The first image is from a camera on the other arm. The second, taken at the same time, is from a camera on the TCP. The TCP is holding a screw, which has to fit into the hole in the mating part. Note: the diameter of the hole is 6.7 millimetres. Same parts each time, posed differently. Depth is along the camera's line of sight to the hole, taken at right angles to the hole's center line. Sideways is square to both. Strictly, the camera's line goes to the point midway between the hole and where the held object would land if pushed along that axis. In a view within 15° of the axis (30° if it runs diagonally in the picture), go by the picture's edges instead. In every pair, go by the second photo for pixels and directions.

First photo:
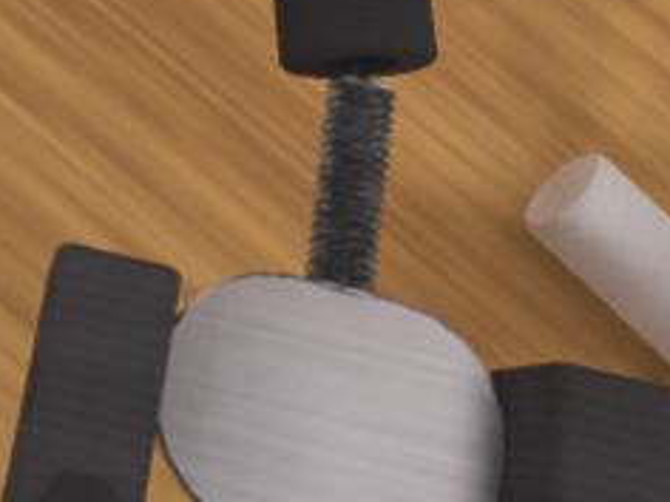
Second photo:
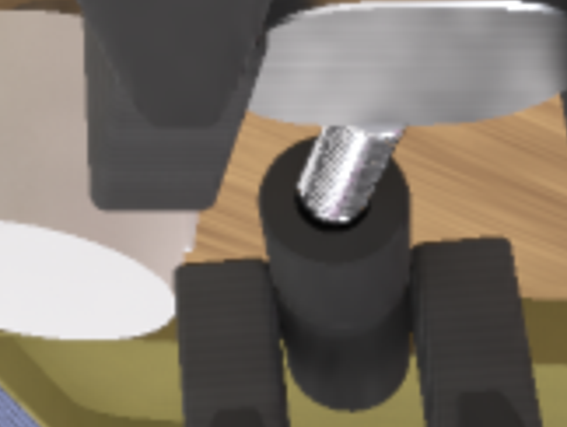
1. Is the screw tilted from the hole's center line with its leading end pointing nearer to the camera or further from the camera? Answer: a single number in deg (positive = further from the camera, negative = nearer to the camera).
2.2
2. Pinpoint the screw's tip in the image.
(332, 191)
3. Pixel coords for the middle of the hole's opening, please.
(333, 198)

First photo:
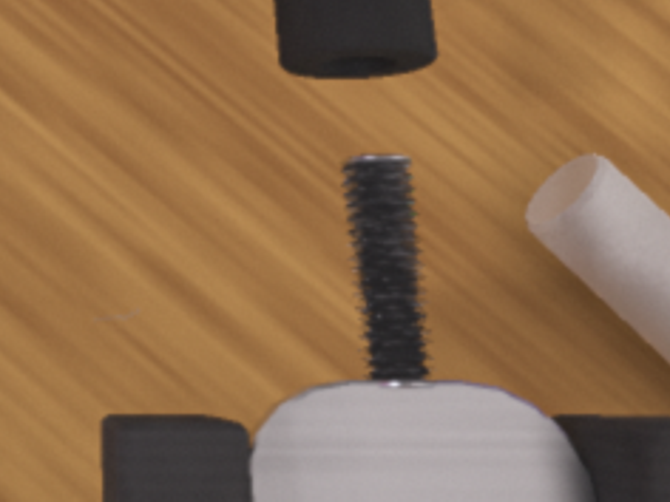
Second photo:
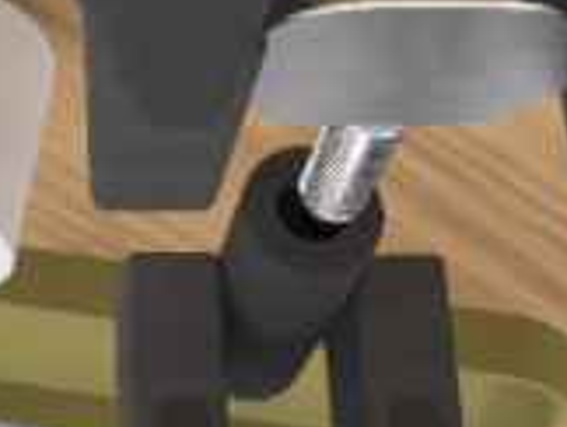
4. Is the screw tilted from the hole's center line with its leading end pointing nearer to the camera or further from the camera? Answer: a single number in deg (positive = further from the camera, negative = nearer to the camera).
0.0
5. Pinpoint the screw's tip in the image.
(332, 191)
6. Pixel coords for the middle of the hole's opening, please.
(313, 208)

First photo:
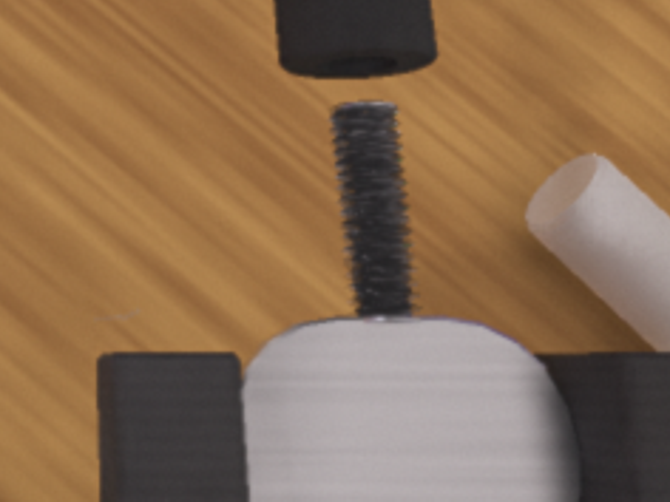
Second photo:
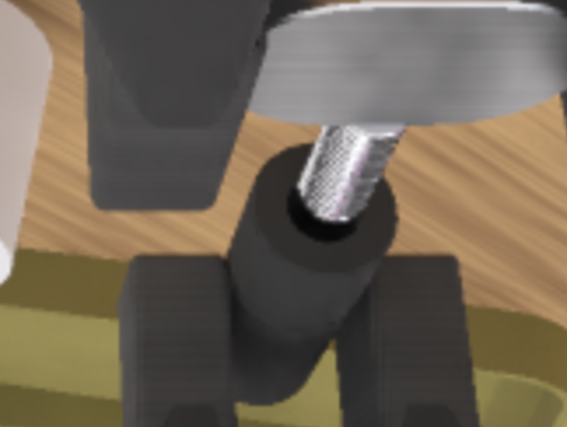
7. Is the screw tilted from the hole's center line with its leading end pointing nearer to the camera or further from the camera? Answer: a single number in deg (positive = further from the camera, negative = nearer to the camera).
0.0
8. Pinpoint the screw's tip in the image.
(332, 191)
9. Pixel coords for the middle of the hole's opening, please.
(324, 207)

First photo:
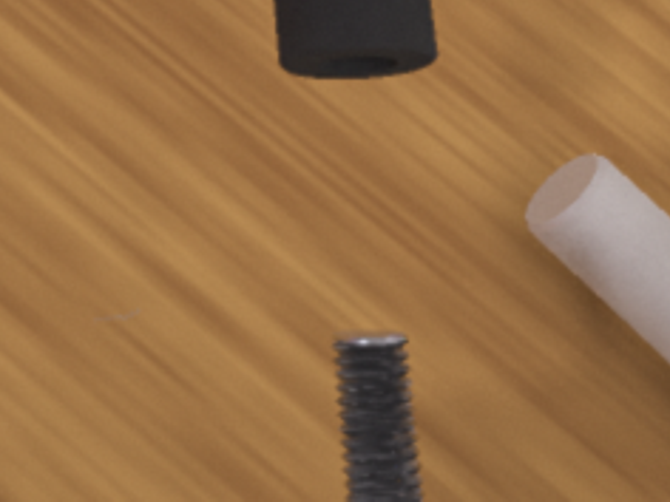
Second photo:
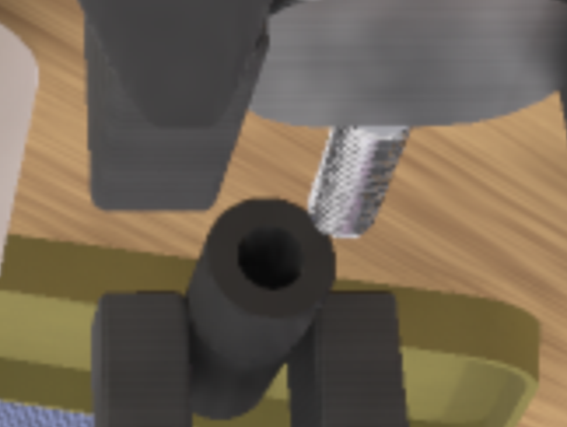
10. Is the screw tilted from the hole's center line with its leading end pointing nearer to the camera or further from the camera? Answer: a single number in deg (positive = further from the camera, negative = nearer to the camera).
-5.2
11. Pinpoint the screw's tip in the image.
(341, 209)
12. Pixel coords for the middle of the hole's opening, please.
(270, 257)

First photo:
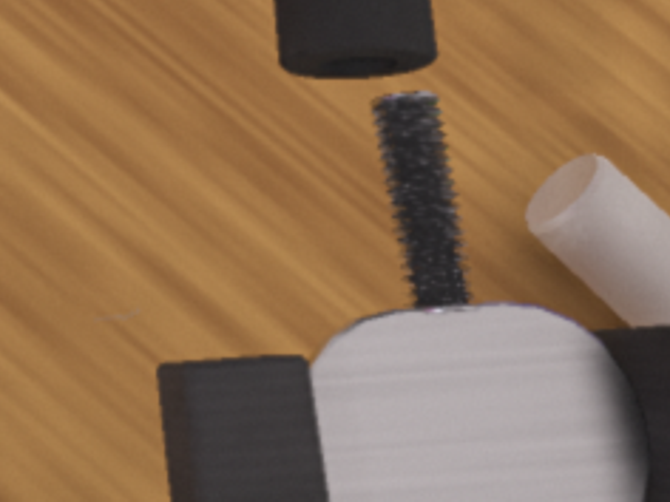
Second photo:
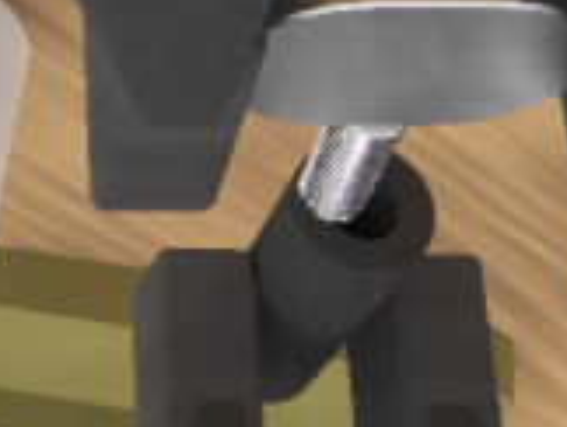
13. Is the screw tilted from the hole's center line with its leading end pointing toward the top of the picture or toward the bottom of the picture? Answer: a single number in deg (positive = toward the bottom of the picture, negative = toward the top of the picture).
0.1
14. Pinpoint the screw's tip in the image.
(332, 191)
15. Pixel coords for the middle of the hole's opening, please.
(363, 205)

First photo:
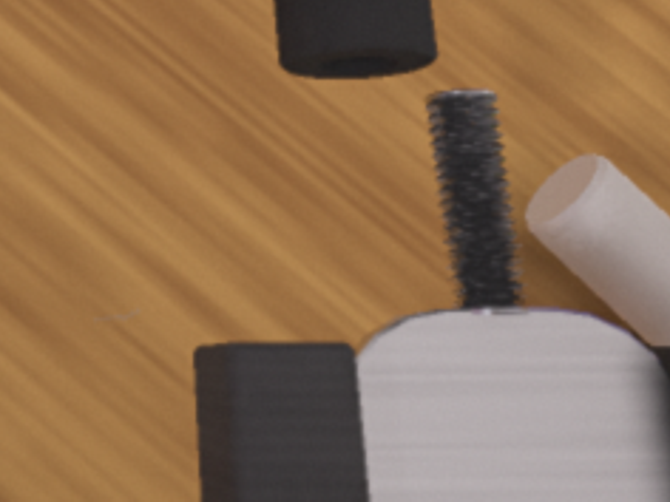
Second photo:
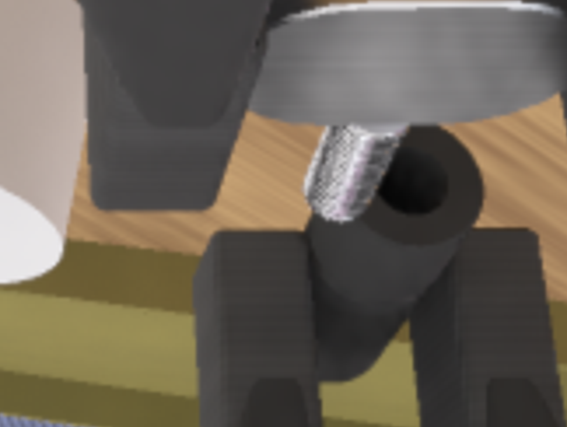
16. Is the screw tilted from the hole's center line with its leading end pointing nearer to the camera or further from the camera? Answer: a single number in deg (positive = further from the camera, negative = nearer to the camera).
0.3
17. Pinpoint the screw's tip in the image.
(336, 191)
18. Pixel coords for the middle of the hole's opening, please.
(410, 180)
